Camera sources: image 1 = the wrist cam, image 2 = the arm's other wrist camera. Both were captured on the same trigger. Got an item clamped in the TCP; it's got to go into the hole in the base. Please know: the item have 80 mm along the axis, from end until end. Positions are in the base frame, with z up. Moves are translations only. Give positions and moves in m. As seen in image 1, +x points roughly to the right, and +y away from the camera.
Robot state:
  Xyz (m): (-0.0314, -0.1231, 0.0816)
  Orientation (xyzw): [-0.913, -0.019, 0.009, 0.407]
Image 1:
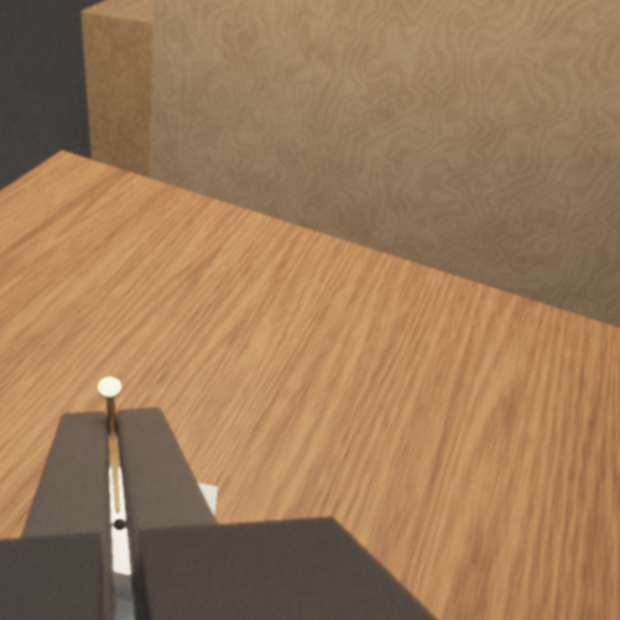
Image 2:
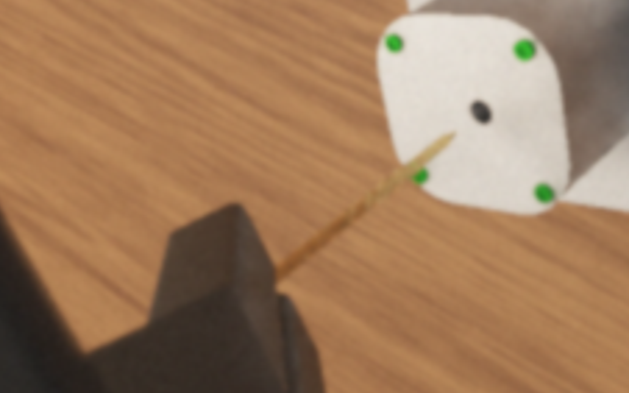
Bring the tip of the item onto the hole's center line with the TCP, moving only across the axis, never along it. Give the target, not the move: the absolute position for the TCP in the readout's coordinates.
(-0.0310, -0.1242, 0.0816)
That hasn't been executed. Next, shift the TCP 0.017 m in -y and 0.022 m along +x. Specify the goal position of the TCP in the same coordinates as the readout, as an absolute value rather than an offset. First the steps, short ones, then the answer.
Now at (-0.0314, -0.1231, 0.0816)
Move by (0.0220, -0.0170, 0.0000)
x: -0.0314 + 0.0220 = -0.0094
y: -0.1231 - 0.0170 = -0.1401
z: 0.0816 + 0.0000 = 0.0816
Answer: (-0.0094, -0.1401, 0.0816)
